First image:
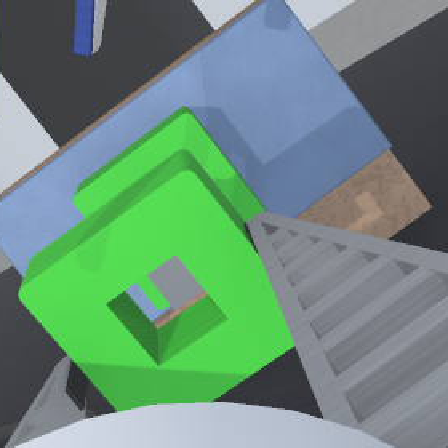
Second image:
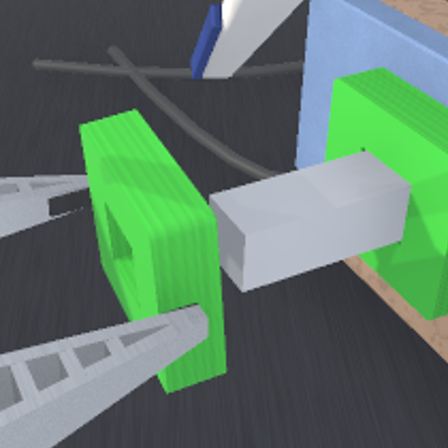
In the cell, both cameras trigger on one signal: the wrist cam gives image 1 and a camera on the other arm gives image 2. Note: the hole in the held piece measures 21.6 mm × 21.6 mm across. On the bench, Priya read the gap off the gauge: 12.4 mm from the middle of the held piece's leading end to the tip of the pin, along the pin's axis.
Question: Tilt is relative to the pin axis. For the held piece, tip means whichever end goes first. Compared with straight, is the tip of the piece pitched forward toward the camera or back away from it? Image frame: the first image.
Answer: The tip is pitched forward toward the camera.
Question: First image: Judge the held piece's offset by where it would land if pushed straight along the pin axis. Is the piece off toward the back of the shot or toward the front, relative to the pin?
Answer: Toward the front
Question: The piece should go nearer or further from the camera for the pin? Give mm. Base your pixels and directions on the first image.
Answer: Further, 1.9 mm.
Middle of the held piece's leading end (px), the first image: (165, 278)
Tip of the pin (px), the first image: (181, 265)
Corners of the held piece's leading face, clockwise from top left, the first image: (25, 261), (184, 144), (303, 295), (146, 402)
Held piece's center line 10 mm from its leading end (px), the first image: (166, 297)
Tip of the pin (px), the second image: (225, 243)
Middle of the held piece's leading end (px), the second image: (179, 236)
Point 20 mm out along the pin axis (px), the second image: (159, 263)
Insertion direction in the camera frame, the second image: [0.93, -0.22, 0.29]
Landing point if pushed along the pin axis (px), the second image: (219, 224)
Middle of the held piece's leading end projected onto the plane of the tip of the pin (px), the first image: (163, 261)
